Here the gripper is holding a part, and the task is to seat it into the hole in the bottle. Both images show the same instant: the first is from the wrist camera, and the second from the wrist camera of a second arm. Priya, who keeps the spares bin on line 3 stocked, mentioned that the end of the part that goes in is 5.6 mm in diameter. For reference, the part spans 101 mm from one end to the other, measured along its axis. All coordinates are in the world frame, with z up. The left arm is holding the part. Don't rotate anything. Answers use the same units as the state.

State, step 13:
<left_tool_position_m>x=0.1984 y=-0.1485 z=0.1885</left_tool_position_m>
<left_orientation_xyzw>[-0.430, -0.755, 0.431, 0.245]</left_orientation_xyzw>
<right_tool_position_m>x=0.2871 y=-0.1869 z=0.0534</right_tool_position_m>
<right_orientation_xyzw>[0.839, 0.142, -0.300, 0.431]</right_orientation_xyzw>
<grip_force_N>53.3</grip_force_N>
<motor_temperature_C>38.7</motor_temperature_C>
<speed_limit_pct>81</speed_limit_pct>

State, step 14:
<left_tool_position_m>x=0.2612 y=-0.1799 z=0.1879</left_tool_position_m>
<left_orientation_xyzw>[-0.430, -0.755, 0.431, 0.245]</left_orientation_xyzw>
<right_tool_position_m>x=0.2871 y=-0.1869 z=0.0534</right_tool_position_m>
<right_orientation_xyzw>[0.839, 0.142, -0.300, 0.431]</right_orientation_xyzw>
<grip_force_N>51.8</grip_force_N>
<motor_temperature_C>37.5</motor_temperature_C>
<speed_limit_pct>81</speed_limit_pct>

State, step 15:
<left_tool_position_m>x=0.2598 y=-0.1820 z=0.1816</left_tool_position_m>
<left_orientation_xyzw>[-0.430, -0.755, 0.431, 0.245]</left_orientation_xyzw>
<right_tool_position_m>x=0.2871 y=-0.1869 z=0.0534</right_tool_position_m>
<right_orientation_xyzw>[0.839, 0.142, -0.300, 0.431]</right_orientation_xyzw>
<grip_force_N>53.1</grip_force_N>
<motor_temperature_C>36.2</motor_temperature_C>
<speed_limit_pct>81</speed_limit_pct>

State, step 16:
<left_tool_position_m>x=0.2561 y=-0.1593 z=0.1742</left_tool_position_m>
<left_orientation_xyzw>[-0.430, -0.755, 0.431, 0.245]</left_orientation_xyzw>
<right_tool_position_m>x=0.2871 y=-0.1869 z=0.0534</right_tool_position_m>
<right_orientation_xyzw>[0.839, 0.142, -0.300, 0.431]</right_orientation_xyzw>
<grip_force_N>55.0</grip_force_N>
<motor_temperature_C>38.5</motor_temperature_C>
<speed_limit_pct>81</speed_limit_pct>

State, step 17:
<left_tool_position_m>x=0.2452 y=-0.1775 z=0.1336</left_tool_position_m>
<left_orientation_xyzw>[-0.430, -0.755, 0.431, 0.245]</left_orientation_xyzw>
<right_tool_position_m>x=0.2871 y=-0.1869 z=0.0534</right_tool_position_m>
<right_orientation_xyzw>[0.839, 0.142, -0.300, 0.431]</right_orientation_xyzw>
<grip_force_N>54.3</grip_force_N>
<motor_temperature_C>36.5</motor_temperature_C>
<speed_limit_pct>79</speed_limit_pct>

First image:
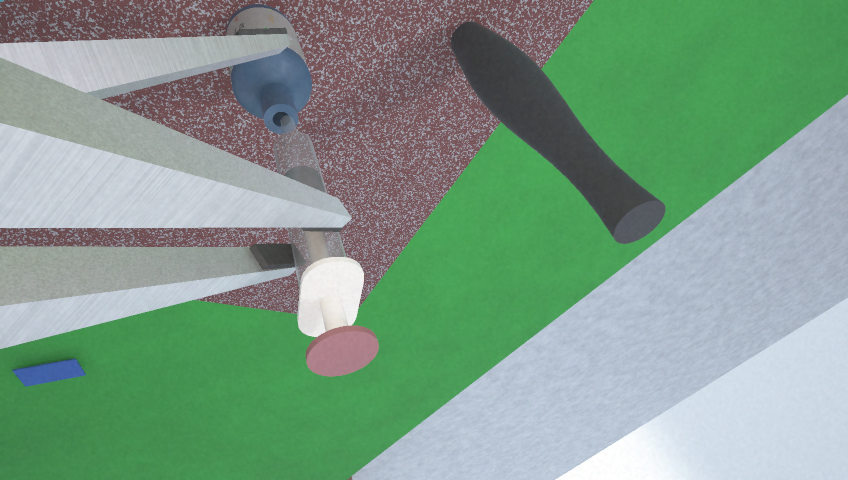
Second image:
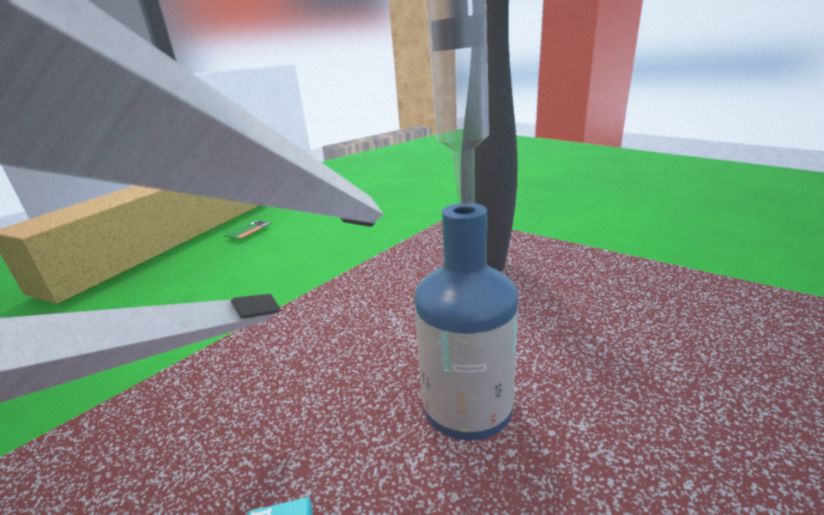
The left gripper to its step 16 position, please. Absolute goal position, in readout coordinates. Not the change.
x=0.2561 y=-0.1593 z=0.1742
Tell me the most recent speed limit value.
79%
